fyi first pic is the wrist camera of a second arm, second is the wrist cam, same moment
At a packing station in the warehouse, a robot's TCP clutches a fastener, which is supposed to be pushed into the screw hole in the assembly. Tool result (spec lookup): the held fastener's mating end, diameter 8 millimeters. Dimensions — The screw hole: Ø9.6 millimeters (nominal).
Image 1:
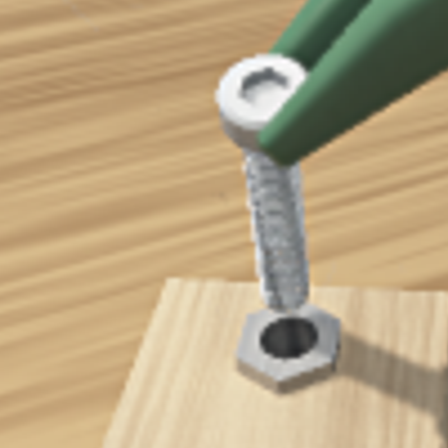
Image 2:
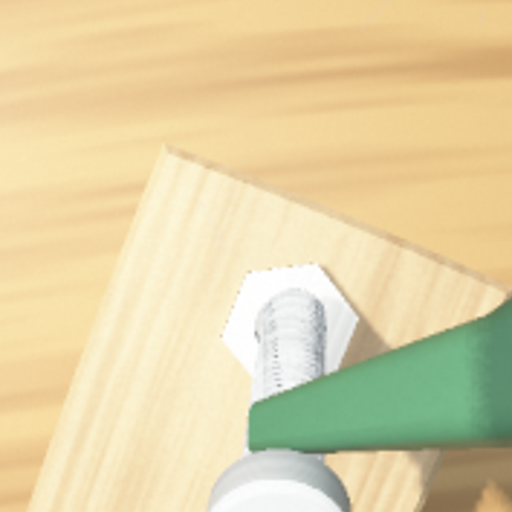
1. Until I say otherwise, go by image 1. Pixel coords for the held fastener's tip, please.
(285, 292)
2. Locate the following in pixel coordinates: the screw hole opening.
(289, 337)
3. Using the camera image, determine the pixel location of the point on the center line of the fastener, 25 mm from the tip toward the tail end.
(277, 207)
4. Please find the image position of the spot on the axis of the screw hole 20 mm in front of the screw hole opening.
(284, 241)
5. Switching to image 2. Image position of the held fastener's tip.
(294, 316)
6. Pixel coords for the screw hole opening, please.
(290, 327)
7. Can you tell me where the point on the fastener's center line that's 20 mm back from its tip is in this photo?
(289, 381)
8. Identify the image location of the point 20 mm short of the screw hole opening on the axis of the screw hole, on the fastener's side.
(299, 339)
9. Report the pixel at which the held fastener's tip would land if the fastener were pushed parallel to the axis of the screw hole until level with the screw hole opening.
(291, 313)
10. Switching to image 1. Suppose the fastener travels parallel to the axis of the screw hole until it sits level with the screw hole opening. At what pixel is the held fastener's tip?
(287, 328)
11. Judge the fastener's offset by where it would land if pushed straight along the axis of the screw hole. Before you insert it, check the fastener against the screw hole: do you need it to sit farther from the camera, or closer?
Closer
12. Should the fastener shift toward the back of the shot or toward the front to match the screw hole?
Toward the front
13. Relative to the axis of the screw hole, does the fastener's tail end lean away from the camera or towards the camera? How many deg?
18° towards
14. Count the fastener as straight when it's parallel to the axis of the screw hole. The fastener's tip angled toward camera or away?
away
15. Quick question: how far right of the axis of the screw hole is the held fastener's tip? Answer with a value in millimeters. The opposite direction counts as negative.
-0.2
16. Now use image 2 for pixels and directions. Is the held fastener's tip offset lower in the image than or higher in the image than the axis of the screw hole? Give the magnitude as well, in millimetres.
2.0 mm higher
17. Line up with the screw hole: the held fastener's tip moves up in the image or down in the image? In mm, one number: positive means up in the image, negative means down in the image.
-2.0
